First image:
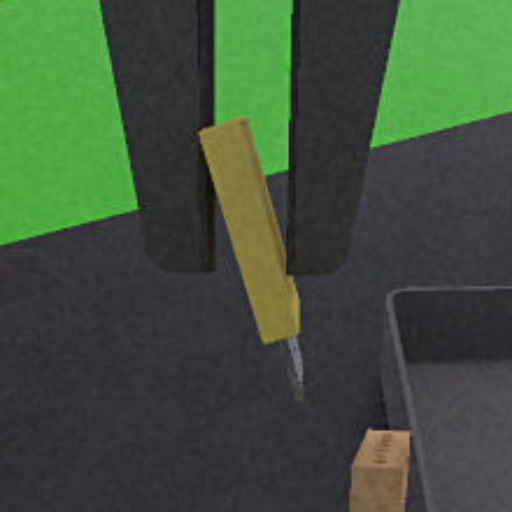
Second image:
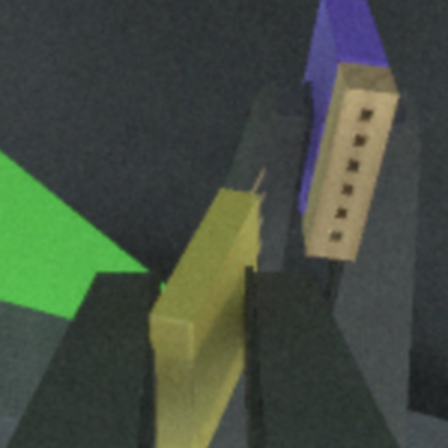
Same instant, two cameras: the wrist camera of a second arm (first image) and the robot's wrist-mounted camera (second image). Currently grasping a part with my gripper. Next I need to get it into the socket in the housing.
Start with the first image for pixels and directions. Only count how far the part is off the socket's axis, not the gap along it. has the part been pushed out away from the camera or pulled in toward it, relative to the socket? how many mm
pulled in toward the camera, 3 mm

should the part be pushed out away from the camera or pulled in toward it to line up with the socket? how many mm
pushed out away from the camera, 3 mm

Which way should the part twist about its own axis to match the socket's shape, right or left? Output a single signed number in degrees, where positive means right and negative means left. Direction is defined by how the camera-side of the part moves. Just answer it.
-8

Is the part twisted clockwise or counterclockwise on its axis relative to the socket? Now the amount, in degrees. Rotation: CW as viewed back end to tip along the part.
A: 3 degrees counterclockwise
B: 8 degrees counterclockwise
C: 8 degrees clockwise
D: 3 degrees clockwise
B

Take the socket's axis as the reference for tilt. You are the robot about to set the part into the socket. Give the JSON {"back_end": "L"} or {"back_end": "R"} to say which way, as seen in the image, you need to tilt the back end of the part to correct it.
{"back_end": "R"}

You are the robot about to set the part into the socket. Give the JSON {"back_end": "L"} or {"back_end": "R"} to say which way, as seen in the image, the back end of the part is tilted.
{"back_end": "L"}

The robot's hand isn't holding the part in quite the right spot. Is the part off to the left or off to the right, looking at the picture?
It's off to the left.

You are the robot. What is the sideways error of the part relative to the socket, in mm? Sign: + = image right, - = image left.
-12 mm

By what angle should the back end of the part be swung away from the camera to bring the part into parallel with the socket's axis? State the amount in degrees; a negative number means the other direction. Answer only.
8

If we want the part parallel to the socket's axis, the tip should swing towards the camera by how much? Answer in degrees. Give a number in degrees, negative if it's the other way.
8
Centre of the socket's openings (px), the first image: [383, 447]
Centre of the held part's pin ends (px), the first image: [300, 381]
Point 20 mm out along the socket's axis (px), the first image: [392, 299]
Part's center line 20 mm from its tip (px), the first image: [256, 230]
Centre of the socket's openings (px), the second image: [350, 178]
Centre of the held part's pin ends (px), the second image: [258, 228]
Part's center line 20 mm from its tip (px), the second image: [209, 326]
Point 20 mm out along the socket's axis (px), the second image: [367, 255]
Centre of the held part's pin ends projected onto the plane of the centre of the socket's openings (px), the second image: [256, 194]
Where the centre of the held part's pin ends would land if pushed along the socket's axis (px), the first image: [298, 448]
